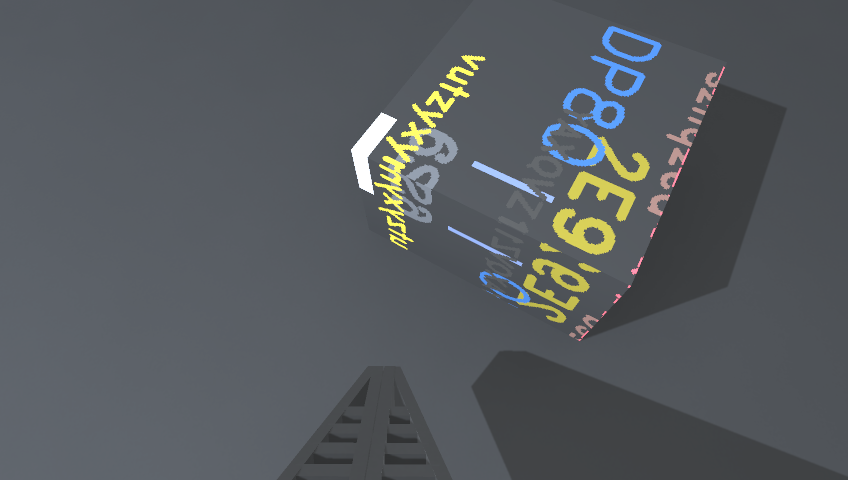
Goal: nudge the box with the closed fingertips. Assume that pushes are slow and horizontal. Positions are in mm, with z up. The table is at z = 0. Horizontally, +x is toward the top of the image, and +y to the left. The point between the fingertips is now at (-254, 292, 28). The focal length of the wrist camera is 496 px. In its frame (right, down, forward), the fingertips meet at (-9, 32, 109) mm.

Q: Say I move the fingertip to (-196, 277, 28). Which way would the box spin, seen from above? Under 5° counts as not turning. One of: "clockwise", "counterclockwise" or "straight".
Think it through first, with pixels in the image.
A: The push goes from (384, 385) to (445, 168).
In the image, it goes mostly up.
The center of mass is at (533, 152). Projected to the push's height, it's at (538, 135).
The push's line passes left of the center of mass.
Pushing up, left of the center of mass, turns it clockwise.
Answer: clockwise

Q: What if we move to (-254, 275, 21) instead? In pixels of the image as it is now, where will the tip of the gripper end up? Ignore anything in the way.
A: (460, 394)

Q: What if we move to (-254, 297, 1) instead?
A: (375, 406)
